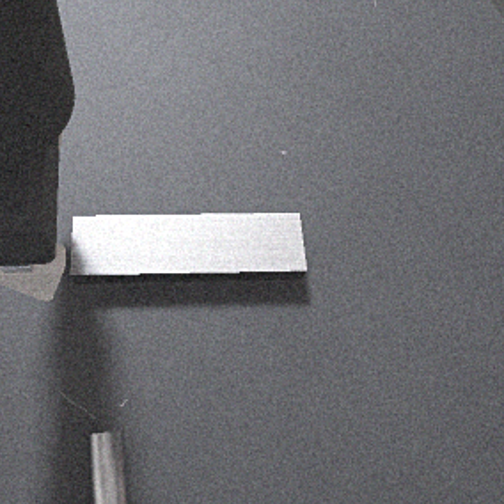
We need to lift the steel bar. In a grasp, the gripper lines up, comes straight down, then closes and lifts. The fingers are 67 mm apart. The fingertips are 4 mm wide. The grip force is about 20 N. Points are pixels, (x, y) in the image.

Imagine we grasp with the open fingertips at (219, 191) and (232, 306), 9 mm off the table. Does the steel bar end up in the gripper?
Yes
